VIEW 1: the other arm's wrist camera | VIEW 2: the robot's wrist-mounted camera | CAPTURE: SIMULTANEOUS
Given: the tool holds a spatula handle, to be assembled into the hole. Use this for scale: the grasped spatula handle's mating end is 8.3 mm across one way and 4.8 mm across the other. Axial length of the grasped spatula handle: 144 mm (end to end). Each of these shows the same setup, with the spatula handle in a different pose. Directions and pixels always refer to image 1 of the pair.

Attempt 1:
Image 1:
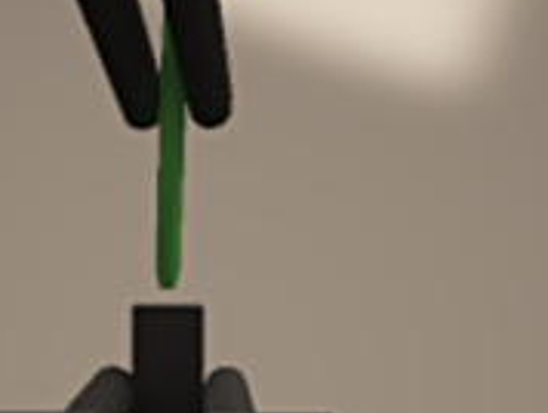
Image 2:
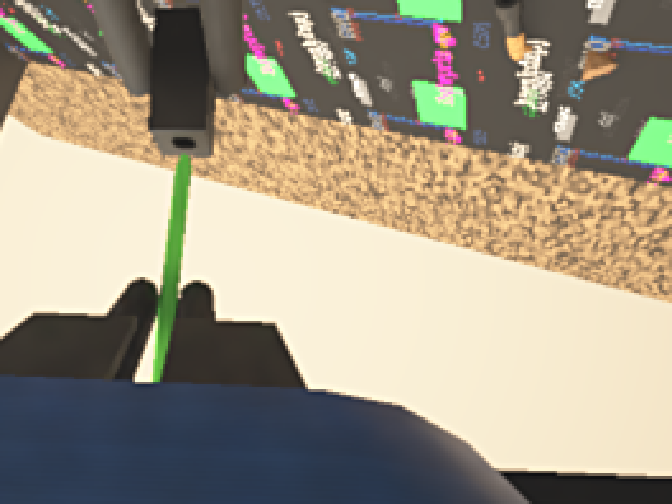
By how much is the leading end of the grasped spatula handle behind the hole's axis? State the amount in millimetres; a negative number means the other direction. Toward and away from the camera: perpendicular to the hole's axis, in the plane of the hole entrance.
2.2
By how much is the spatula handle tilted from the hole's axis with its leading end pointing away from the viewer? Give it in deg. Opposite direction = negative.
9
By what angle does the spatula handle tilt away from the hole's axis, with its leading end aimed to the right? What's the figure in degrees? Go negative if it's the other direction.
-1
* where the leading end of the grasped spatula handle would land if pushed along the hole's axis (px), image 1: (167, 305)
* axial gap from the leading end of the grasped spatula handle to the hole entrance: 3.8 mm

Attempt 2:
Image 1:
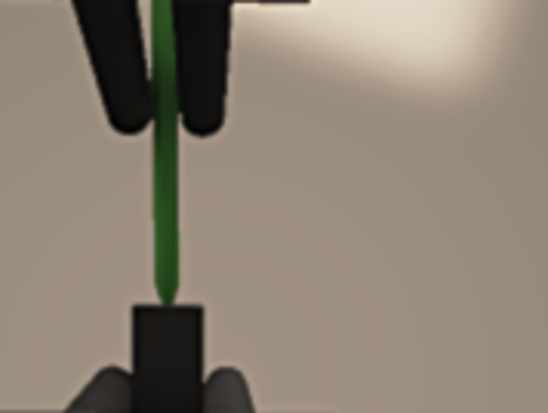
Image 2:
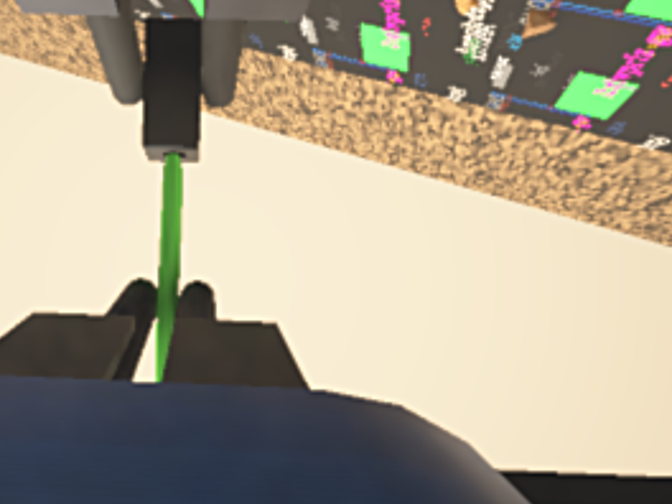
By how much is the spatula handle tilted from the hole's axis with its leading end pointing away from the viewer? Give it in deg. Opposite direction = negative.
15
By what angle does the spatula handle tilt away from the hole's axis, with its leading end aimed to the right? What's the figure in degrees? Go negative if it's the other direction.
1
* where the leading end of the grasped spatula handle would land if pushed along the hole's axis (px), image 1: (166, 305)
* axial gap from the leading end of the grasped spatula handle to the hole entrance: 0.8 mm

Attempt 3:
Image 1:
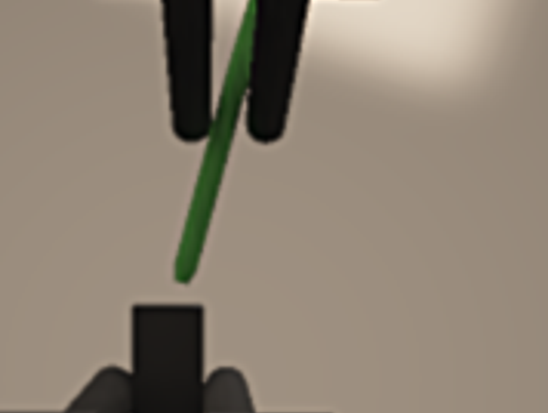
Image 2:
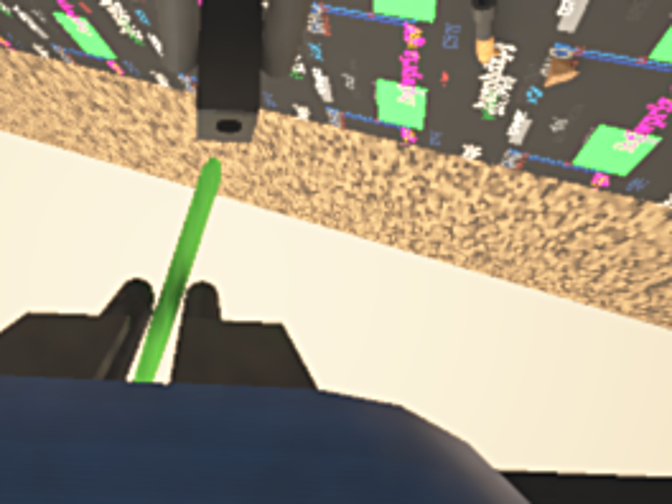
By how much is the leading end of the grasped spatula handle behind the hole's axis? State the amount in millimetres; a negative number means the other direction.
12.1
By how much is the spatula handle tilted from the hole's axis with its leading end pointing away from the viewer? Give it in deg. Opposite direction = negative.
4
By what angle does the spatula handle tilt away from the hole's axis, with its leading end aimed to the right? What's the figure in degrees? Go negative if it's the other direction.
-15
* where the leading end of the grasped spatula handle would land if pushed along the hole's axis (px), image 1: (181, 307)
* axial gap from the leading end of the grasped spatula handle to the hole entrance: 5.9 mm

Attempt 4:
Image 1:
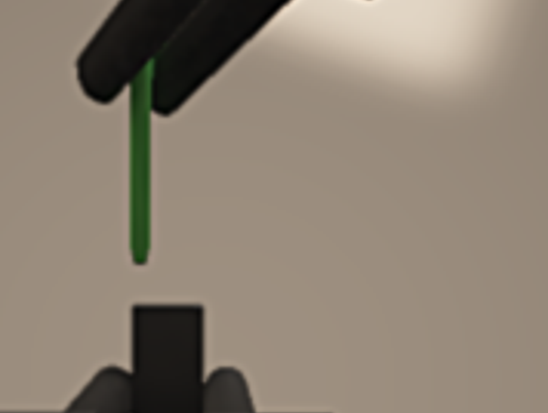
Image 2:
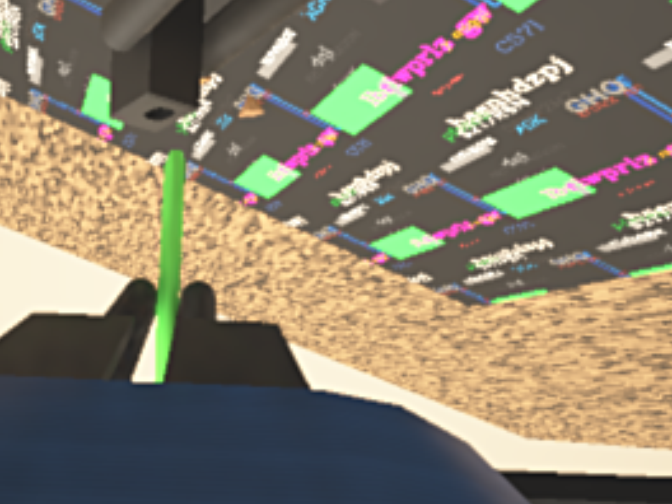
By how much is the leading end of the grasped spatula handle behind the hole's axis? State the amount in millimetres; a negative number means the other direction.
0.7
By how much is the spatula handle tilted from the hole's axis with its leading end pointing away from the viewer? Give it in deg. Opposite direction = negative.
0
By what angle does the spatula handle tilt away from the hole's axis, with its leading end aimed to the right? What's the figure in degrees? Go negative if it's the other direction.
0
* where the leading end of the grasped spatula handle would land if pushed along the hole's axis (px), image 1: (140, 305)
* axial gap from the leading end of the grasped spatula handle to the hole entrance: 9.6 mm
